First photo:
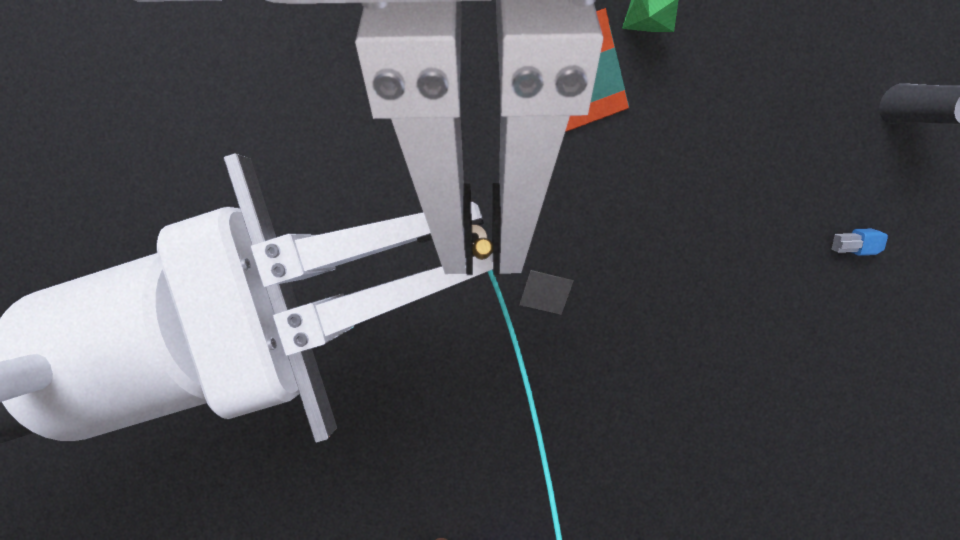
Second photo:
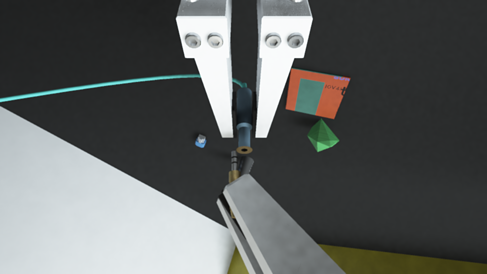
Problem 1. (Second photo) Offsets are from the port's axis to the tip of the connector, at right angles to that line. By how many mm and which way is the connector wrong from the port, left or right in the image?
6.1 mm left
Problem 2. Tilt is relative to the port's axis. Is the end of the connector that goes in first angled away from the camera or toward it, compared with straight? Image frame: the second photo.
toward
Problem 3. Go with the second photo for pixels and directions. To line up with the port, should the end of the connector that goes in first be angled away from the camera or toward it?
away
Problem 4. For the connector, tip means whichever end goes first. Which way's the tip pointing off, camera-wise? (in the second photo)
Toward the camera.
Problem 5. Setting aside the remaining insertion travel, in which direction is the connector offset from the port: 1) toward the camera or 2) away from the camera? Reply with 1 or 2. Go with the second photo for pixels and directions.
2
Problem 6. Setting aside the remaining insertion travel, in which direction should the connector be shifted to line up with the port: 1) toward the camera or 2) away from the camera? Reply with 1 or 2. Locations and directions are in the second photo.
1
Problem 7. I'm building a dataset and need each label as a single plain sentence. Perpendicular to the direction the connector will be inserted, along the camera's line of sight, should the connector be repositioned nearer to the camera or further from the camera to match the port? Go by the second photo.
It should be repositioned nearer to the camera.
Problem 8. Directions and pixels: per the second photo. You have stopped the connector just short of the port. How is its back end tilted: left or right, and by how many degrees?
Right, 2.2°
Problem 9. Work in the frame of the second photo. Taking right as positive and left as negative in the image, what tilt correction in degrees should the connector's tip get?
2.2°
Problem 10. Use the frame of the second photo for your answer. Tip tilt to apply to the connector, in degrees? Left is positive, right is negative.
-2.2°
